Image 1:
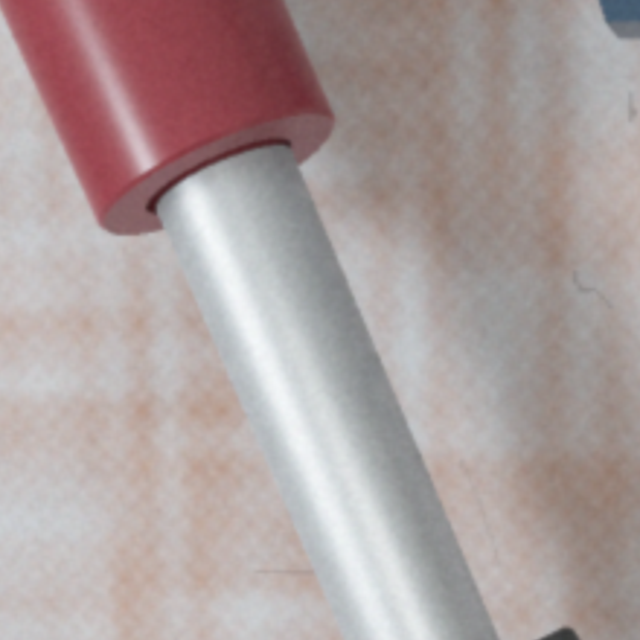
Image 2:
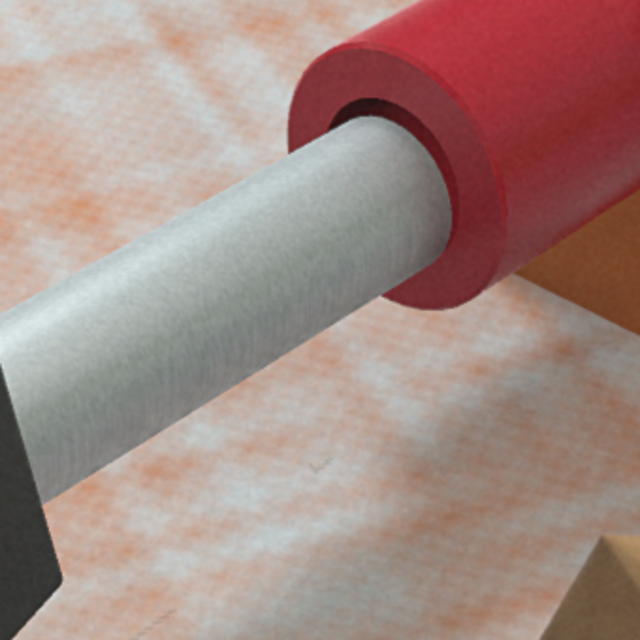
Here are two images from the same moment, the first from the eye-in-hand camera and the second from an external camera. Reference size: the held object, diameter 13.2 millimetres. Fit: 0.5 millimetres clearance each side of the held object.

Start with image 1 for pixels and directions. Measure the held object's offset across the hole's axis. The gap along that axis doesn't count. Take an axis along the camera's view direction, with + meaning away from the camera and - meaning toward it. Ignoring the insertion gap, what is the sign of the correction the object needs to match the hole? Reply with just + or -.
-
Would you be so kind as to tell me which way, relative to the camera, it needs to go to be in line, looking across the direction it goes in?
Toward the camera
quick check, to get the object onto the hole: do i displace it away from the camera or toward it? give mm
toward the camera, 1.0 mm
